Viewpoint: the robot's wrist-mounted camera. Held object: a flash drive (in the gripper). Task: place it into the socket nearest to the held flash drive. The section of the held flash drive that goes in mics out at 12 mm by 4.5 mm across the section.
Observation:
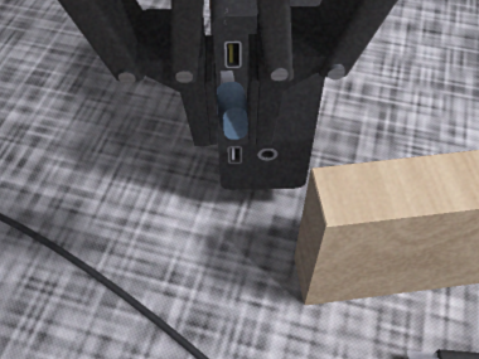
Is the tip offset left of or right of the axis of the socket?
left

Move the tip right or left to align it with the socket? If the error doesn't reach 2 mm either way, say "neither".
right

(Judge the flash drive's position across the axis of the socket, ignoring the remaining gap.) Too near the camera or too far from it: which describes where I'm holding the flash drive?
Too near the camera.

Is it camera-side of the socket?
Yes.

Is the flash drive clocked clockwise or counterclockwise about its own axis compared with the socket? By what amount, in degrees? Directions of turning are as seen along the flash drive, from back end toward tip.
0°

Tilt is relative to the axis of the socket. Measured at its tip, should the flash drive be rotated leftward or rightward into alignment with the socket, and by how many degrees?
Rightward, 6°

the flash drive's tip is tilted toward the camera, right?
no

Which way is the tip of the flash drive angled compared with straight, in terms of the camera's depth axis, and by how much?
Away from the camera, 20°
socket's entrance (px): (233, 54)
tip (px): (226, 85)
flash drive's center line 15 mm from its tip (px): (231, 104)
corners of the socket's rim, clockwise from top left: (226, 42), (239, 42), (239, 66), (227, 66)
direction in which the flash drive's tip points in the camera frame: [-0.11, -0.58, 0.81]
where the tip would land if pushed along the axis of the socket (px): (226, 44)
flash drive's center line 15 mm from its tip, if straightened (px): (227, 115)
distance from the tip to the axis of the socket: 0.0062 m
